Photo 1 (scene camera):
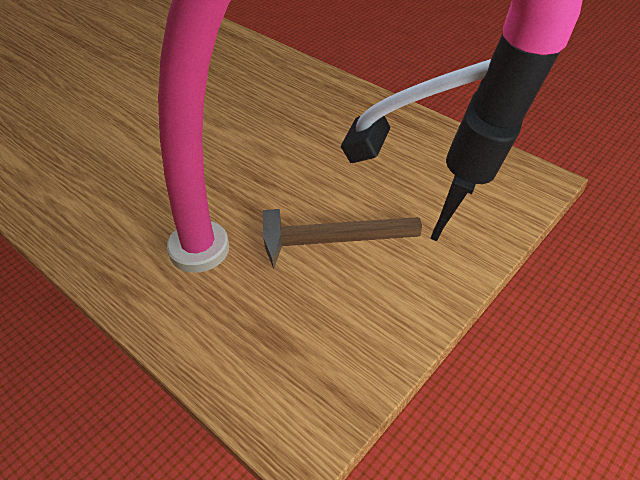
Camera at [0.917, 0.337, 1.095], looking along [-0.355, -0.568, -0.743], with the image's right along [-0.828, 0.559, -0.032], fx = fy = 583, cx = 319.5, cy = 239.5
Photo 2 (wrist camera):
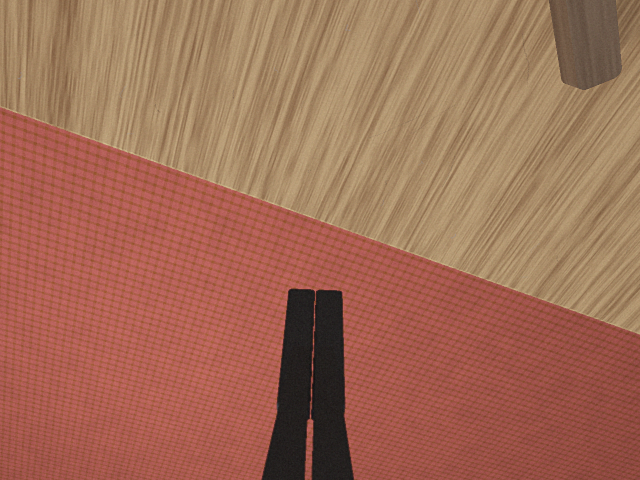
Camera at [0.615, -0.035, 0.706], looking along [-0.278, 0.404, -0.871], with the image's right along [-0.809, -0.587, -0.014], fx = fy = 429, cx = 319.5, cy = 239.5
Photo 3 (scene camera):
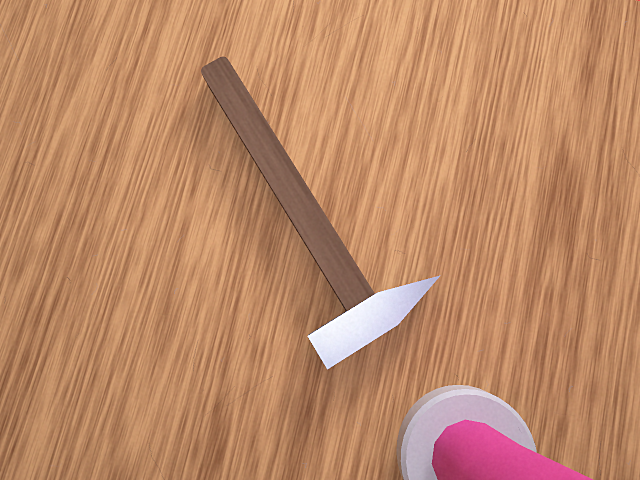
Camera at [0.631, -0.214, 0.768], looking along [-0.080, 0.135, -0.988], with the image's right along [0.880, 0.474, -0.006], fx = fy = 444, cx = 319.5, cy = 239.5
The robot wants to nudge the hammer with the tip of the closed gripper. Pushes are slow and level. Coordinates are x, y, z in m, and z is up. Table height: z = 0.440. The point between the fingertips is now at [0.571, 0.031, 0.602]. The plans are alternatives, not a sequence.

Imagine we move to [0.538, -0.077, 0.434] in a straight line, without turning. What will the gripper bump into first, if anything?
The table

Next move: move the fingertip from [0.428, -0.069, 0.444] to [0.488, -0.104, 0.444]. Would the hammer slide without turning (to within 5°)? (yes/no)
yes

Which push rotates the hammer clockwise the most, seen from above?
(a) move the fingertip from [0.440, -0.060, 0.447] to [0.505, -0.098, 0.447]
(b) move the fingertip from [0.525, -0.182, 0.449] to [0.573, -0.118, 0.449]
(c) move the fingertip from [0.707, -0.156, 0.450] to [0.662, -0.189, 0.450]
(b)

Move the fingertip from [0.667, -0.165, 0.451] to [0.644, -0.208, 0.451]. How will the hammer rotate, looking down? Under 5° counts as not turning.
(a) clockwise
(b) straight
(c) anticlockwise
b
